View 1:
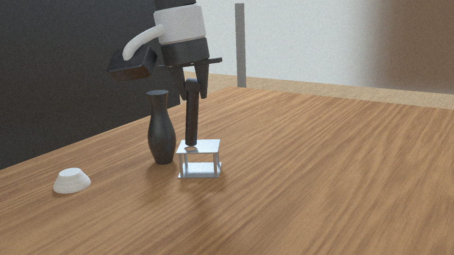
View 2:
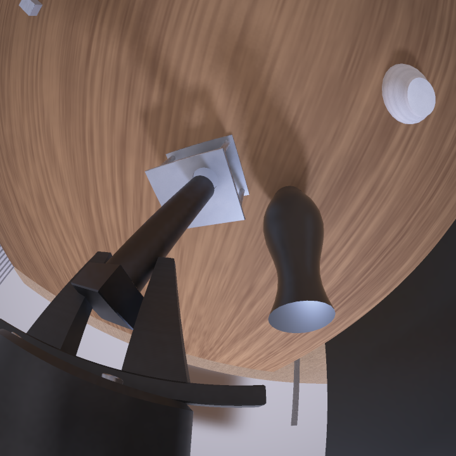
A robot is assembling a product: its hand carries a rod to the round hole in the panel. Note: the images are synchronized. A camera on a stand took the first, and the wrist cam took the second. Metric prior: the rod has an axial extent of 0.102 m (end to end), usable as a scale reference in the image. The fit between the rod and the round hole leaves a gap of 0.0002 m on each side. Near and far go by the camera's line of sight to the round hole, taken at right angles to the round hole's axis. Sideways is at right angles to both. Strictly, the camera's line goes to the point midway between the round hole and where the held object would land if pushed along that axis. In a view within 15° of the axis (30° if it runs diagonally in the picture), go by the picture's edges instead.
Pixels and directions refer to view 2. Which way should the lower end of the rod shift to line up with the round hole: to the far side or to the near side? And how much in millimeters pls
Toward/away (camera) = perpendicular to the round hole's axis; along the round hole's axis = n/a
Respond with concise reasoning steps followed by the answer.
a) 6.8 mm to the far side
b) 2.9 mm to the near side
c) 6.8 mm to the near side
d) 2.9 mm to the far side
View 2: tip at [202, 187], round hole at [204, 179]
View 1: tip at [190, 144], round hole at [190, 148]
Let g be the gap along the axis, d the offset away from view 2's camera, and s the offset to the right in view 2
s ≈ 1.1 mm
In view 2 it looks 5.4 mm out along the axis: 0.48 g + 0.87 d - 0.01 s = 5.4
In view 1 it looks 6.5 mm out along the axis: 0.94 g + 0.19 d + 0.3 s = 6.5
Solving: g = 6.0 mm, d = 2.9 mm
So: b

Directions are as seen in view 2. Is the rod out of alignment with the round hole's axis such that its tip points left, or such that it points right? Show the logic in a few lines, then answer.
Tip at [202, 187]
50 mm back along its center line: [164, 228]
If it were straight, that would be at [176, 232]
The difference has a component of 12.6 px left
At about 1.97 px/mm, that's 12.6 / 1.97 = 6.4 mm
Its back end leans asin(6.4 / 50) = 7° that way, so its tip points right
So: Right
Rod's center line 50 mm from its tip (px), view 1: [192, 113]
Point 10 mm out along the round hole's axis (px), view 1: [189, 142]
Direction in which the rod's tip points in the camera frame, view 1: [-0.07, 0.92, 0.40]
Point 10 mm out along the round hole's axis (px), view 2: [201, 186]
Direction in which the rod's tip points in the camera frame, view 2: [0.29, -0.56, 0.78]
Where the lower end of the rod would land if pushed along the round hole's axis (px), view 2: [204, 183]
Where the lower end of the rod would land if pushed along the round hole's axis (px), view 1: [191, 147]

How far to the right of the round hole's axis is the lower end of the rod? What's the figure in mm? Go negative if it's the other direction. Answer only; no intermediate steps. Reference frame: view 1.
+1.8

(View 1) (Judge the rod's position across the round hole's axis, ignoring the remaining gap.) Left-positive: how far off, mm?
-1.8 mm
